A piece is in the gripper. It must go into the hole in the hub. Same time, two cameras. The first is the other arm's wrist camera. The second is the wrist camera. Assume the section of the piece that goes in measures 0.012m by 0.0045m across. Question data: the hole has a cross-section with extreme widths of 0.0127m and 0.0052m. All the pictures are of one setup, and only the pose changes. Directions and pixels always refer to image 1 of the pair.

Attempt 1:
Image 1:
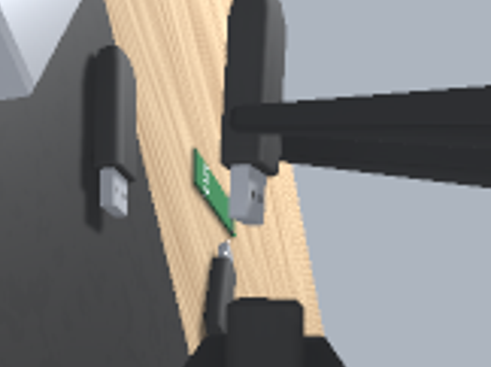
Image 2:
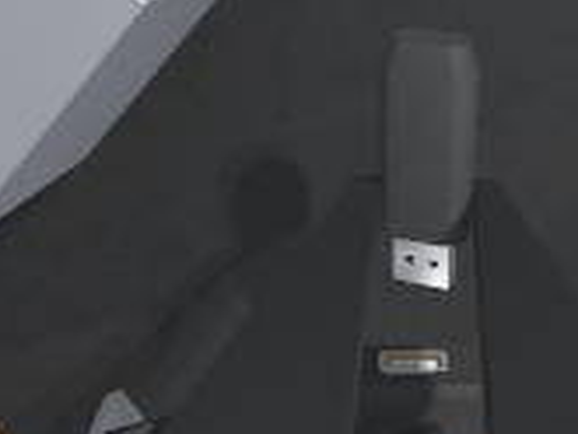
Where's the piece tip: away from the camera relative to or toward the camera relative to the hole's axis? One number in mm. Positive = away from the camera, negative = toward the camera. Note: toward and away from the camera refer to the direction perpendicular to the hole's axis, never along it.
2.1
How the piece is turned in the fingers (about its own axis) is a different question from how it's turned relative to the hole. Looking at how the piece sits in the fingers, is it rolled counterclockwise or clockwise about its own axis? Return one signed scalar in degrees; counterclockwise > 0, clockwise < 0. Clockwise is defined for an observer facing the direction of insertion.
-16
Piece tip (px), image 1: x=246, y=221
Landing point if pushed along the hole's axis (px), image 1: x=245, y=301
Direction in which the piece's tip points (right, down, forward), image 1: [-0.06, 1.00, -0.05]
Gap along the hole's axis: 18.4 mm

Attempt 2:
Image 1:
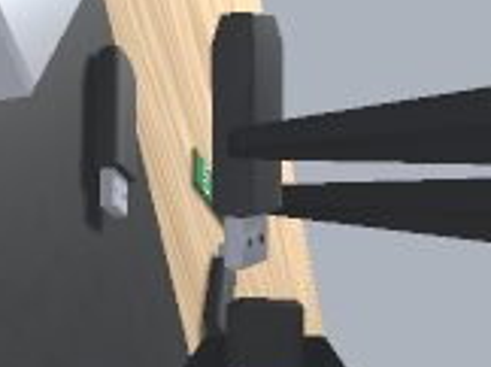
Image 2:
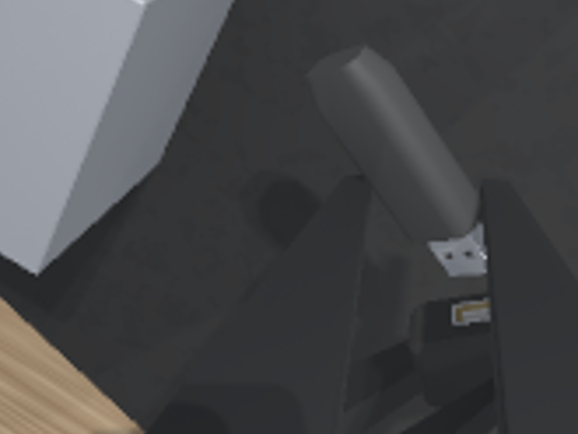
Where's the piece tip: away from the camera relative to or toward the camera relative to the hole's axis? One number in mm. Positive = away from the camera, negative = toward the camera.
0.1
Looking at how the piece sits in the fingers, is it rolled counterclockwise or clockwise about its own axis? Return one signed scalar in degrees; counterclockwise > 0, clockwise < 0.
-30
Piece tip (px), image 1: x=247, y=263
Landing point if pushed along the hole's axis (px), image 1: x=246, y=300
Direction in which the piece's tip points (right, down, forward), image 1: [0.00, 0.96, 0.27]
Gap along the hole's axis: 8.4 mm

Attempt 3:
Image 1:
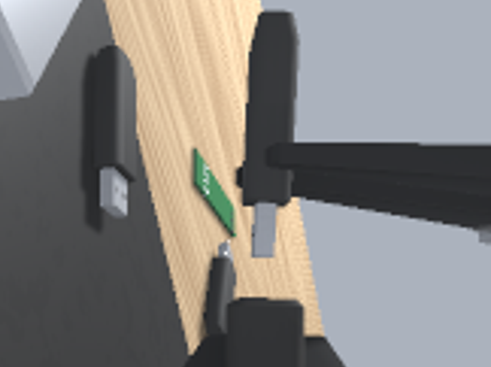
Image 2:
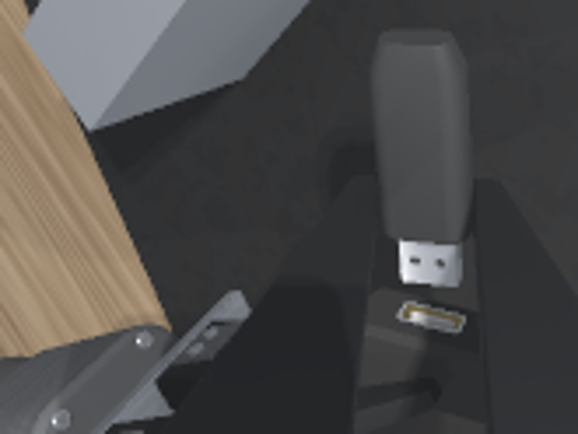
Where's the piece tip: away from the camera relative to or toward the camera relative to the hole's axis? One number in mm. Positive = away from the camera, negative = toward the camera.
-0.3
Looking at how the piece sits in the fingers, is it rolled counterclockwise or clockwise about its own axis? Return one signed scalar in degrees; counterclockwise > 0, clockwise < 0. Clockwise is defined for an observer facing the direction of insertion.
-14
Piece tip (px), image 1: x=262, y=257
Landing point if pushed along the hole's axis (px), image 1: x=261, y=300
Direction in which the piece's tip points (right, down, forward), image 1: [-0.05, 1.00, 0.03]
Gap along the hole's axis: 9.8 mm

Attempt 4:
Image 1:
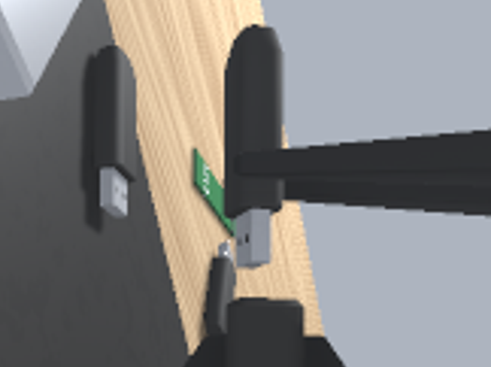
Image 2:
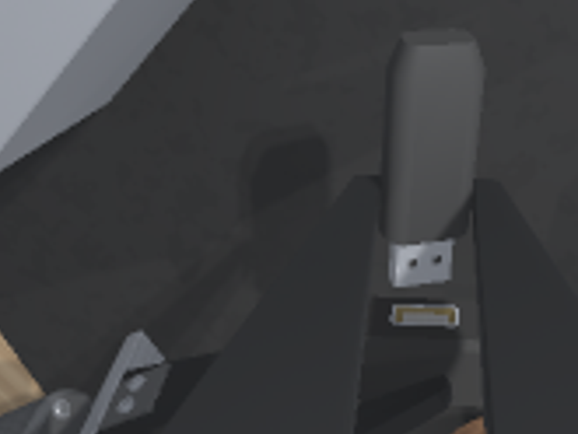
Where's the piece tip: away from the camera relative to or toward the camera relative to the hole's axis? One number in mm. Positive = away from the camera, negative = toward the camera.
-1.5
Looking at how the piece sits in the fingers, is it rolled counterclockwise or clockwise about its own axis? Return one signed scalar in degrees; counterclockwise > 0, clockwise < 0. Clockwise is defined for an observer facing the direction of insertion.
20
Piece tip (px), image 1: x=252, y=265
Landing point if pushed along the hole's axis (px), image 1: x=252, y=300
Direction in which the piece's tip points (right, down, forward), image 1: [-0.01, 1.00, -0.09]
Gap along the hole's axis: 7.8 mm

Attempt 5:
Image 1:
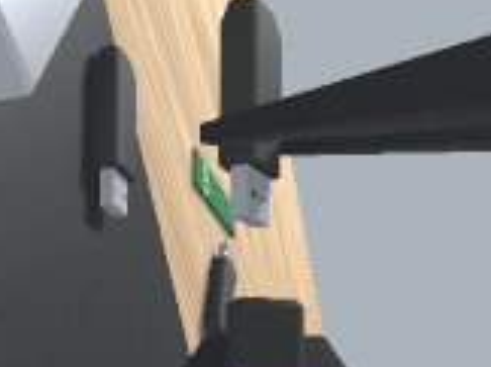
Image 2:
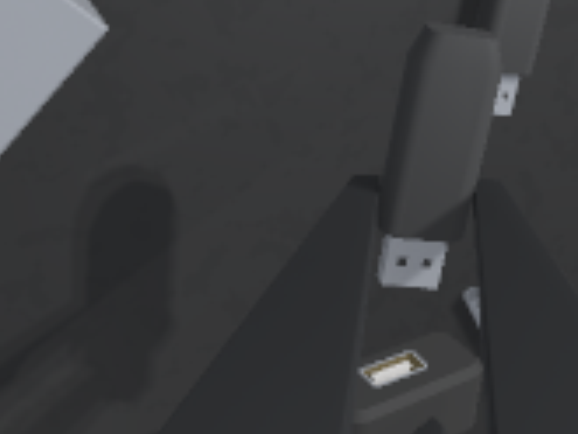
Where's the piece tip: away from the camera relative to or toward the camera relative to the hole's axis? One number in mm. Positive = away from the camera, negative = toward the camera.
3.3
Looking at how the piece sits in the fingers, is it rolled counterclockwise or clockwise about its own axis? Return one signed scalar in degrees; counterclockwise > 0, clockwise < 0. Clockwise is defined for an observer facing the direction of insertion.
13
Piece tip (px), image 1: x=249, y=221
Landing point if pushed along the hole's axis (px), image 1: x=249, y=301
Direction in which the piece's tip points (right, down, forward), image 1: [-0.01, 0.99, -0.16]
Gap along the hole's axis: 18.5 mm

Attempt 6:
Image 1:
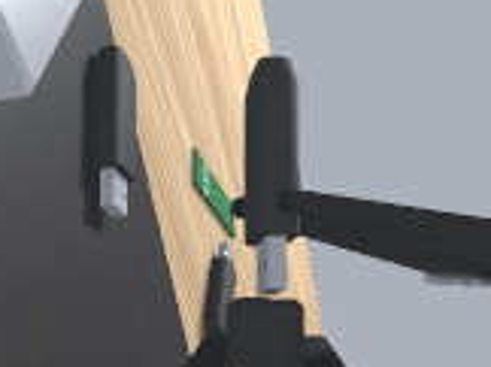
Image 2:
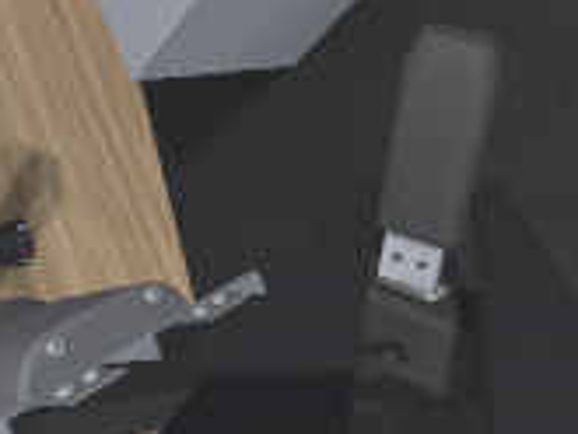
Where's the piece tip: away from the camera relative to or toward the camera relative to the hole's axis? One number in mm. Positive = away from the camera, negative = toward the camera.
0.0
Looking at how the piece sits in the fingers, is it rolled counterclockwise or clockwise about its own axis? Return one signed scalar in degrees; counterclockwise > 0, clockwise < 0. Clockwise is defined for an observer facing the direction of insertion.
-16
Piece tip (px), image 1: x=271, y=292
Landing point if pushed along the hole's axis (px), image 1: x=271, y=300
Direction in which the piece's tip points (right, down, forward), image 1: [0.00, 0.99, -0.13]
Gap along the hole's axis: 1.9 mm
